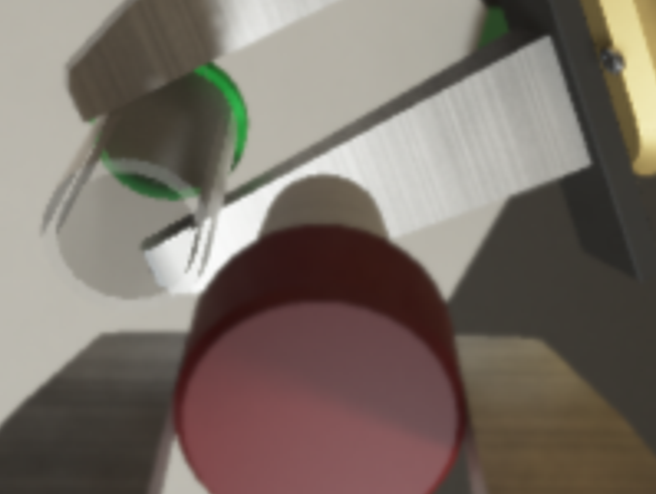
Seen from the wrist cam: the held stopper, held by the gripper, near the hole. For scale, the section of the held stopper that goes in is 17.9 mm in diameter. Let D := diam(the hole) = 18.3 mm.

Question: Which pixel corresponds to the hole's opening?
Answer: [127, 237]
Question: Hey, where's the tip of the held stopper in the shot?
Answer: [323, 228]
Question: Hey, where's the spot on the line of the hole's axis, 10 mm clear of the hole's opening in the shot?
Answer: [110, 280]
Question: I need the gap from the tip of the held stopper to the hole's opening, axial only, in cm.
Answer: 1.09 cm
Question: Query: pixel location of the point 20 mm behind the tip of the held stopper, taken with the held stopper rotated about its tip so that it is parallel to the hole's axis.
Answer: [321, 333]
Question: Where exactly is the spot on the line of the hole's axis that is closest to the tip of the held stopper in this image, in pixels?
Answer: [109, 284]
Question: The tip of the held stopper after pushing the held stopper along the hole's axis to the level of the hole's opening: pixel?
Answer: [324, 184]
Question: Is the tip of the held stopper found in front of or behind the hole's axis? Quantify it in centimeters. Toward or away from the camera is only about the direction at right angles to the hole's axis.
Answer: in front, 1.27 cm
